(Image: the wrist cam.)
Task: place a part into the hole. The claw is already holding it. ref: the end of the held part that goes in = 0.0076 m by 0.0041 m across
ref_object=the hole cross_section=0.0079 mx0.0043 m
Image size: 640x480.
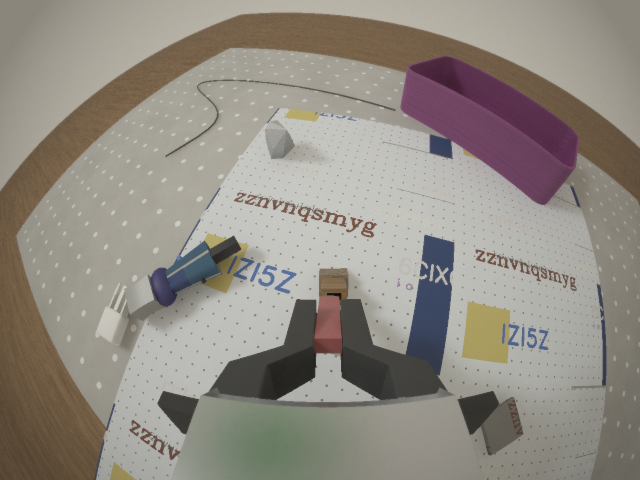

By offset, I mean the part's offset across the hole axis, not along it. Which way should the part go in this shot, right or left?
It should go right.

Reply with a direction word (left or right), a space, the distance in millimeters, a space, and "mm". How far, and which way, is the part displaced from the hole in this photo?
left 3 mm
